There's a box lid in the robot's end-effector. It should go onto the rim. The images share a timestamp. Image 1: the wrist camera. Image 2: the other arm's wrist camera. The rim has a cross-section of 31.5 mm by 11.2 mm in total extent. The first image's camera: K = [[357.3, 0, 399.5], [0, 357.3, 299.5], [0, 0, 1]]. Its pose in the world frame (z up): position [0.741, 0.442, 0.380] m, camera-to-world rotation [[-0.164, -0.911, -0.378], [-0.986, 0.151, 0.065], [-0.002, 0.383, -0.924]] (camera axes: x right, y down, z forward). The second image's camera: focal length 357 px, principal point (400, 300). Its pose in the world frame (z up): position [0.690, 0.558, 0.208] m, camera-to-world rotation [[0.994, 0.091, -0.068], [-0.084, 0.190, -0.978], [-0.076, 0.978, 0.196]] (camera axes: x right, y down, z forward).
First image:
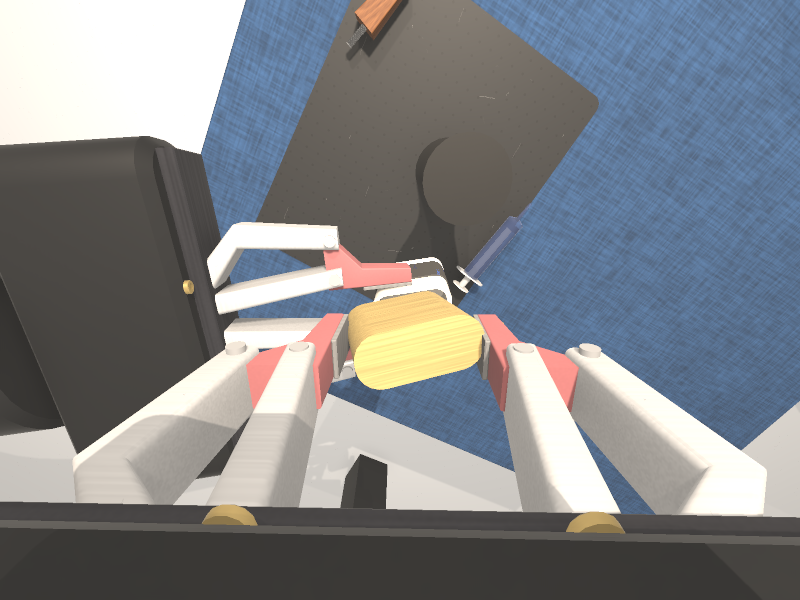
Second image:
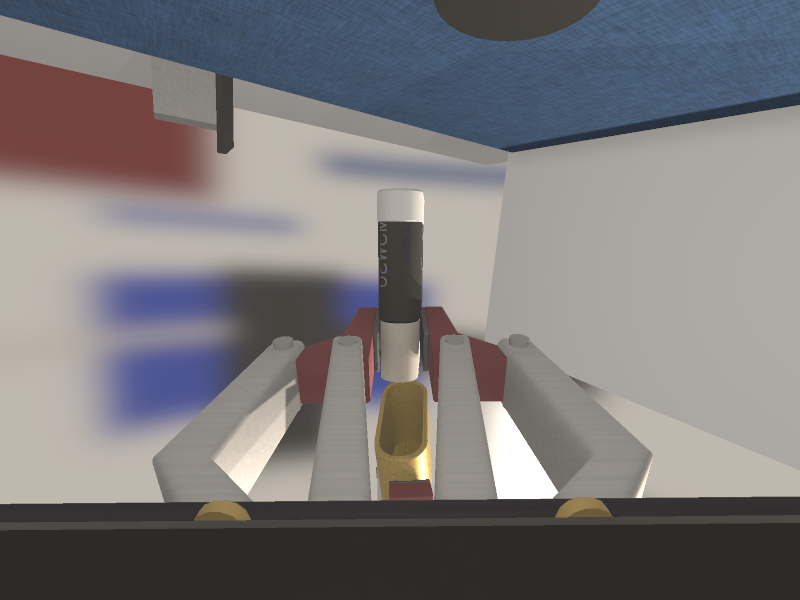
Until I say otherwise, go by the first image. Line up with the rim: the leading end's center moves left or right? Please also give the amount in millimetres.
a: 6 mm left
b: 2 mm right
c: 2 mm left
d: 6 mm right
d

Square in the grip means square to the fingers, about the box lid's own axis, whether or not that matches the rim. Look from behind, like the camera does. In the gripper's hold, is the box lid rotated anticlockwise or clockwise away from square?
It's rotated anticlockwise by 9.2 degrees.

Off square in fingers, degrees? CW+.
-9.2°

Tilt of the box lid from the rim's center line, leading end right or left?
left

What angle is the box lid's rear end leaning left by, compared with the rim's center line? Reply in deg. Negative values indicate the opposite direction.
-13.5

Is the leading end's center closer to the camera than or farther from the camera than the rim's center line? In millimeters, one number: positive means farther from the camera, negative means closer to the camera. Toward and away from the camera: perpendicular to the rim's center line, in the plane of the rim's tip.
0

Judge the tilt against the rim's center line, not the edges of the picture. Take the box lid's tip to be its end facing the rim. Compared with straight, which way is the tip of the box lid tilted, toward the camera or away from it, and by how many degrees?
Away from the camera, 6.4°

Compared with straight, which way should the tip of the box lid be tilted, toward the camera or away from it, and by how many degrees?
Toward the camera, 6.4°
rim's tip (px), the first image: (412, 304)
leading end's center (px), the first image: (396, 318)
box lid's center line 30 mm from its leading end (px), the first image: (418, 347)
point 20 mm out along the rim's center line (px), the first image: (412, 323)
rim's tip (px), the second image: (402, 363)
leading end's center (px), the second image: (402, 414)
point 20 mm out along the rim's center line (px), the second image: (401, 419)
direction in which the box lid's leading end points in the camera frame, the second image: [-0.08, -0.91, -0.41]
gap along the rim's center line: 15 mm
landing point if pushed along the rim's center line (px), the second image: (403, 369)
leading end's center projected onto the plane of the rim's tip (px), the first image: (398, 304)

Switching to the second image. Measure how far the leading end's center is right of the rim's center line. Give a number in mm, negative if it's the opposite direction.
0

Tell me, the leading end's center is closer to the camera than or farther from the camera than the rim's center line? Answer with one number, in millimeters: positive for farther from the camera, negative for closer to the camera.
-6

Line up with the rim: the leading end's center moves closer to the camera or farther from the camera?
farther
